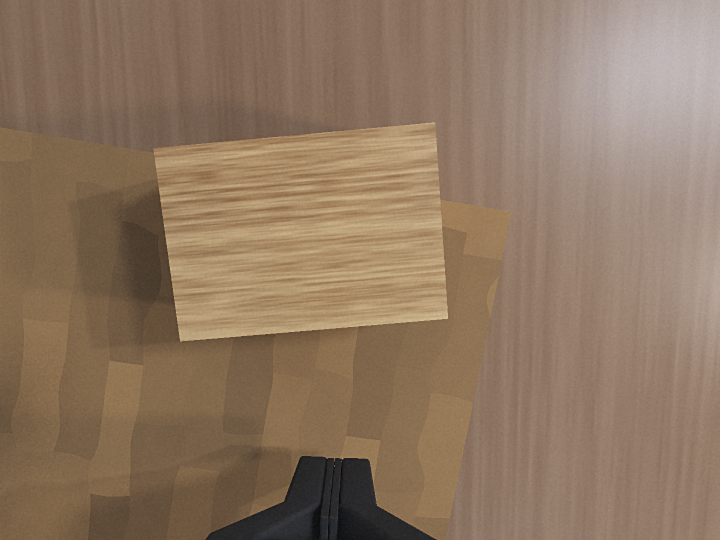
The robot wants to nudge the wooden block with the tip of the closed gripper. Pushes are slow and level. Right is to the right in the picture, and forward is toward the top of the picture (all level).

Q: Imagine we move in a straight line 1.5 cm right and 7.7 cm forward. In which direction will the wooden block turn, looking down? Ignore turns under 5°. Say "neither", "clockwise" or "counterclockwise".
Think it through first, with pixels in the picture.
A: The push goes from (334, 478) to (378, 260).
In the picture, it goes mostly up.
The center of mass is at (312, 232).
The push's line passes right of the center of mass.
Pushing up, right of the center of mass, turns it counterclockwise.
Answer: counterclockwise
